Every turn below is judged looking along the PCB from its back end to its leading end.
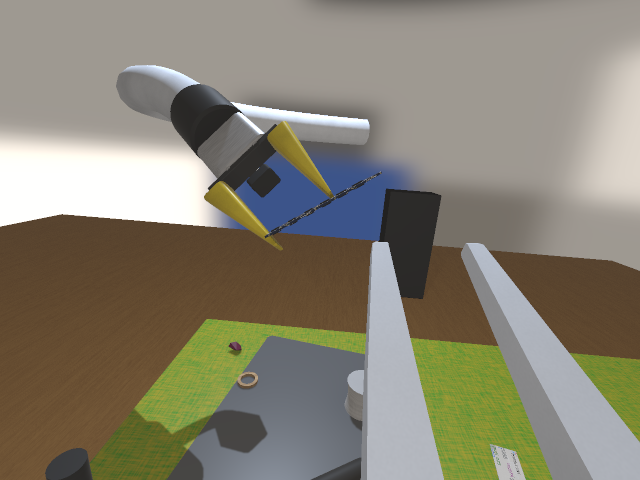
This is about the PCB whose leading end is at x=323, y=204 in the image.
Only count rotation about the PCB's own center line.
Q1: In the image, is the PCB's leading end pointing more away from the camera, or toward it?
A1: toward

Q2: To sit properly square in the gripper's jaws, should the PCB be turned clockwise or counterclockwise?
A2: clockwise
